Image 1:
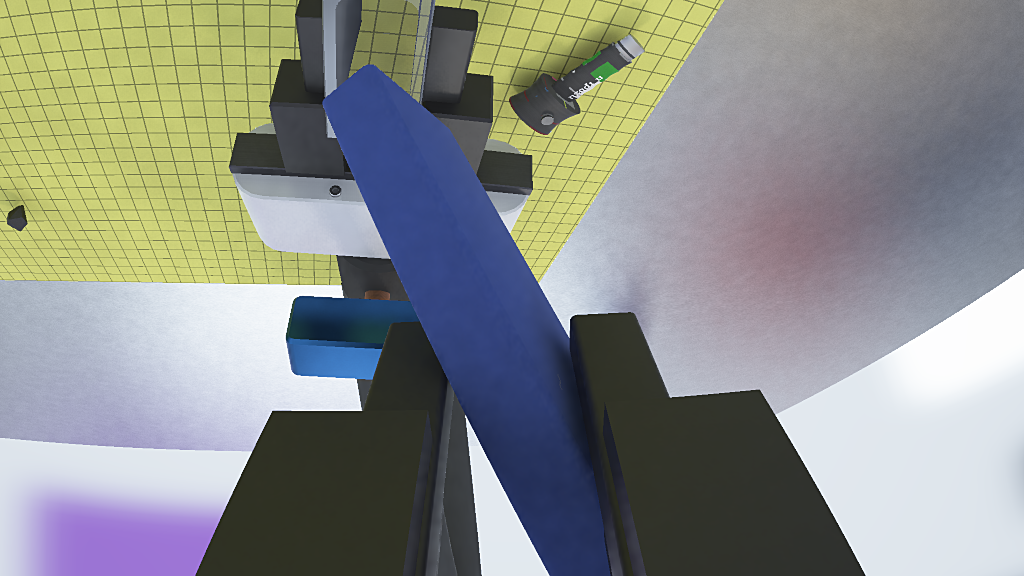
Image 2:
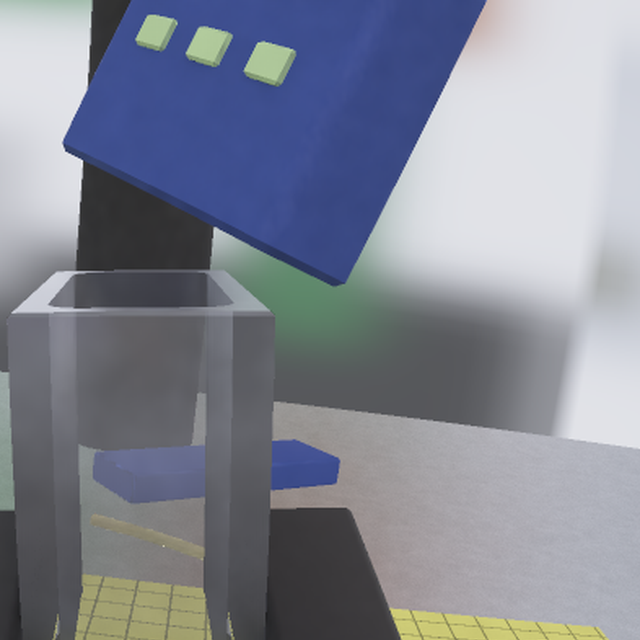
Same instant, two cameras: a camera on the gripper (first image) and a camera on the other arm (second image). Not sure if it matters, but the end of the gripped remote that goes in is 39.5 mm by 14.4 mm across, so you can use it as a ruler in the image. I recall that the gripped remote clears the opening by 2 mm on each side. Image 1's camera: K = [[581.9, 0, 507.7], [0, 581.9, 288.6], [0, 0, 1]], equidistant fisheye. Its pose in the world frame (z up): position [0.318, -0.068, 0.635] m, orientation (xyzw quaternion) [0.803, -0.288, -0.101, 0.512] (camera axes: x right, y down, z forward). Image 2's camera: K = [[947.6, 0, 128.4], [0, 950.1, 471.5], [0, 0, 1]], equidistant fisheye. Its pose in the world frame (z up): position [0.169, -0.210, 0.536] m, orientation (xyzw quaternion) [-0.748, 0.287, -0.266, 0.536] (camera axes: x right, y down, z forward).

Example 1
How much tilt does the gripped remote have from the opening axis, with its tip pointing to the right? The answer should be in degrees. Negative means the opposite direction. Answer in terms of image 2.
-26

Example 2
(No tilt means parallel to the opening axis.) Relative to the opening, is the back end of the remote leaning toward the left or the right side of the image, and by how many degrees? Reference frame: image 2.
Toward the right side, 26 degrees

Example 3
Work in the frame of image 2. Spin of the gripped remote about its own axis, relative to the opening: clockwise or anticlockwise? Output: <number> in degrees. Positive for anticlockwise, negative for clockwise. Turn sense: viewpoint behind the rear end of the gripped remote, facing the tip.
37

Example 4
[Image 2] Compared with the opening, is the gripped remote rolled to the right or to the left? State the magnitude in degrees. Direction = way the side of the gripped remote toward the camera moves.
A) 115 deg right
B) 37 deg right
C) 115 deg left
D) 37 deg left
B

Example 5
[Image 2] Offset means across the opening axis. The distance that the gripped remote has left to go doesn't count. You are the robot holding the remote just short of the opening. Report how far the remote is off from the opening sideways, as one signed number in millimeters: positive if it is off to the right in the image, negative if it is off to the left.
+5.5 mm

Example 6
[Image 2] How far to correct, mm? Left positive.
5.5 mm

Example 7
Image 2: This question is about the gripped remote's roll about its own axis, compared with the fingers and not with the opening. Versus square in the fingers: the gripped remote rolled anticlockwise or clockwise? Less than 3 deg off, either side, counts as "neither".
anticlockwise

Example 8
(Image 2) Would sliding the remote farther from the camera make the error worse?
No

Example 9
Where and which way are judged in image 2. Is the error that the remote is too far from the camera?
No

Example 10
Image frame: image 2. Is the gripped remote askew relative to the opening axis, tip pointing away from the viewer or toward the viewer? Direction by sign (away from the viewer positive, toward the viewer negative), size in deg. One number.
1
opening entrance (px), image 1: (373, 72)
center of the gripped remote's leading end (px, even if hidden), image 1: (390, 116)
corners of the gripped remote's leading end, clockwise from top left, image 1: (322, 100), (367, 62), (447, 130), (409, 158)
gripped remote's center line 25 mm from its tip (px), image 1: (432, 195)
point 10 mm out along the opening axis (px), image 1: (368, 100)
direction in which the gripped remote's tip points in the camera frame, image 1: [-0.46, -0.83, 0.32]
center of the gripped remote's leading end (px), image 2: (188, 211)
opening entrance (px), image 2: (140, 286)
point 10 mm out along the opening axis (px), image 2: (139, 201)
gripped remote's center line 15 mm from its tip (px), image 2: (247, 91)
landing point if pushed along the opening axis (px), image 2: (188, 290)
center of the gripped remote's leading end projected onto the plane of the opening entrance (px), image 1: (394, 91)
